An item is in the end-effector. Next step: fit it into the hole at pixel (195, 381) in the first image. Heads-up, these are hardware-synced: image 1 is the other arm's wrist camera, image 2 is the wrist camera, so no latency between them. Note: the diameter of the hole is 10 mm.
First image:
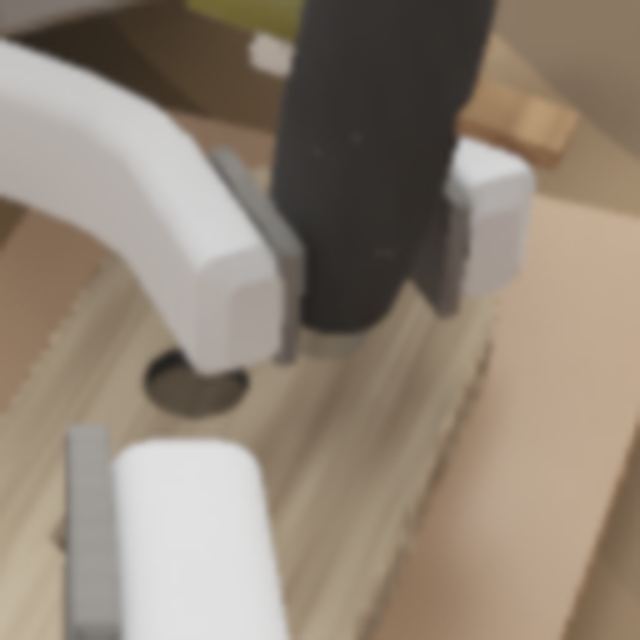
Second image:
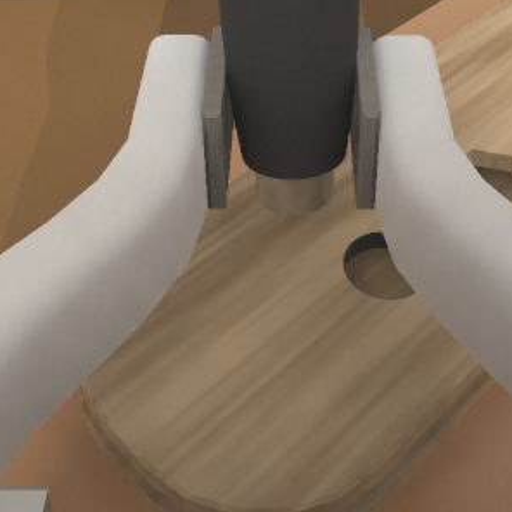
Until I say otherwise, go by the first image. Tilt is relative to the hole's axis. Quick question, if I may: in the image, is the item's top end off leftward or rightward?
It is off 6° rightward.

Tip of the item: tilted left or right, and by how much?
Left by 6°

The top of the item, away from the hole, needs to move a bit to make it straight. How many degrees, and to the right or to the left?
6° to the left

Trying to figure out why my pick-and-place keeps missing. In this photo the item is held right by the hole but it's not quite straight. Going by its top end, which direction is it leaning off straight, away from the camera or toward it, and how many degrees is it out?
Toward the camera, 9°

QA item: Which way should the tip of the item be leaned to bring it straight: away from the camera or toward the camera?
The tip should be leaned 9° toward the camera.

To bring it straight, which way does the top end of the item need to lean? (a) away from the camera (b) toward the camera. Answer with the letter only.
a

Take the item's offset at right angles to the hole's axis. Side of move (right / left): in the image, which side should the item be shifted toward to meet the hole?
Left

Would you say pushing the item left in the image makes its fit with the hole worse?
No

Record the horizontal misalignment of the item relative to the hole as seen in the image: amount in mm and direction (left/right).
11 mm right
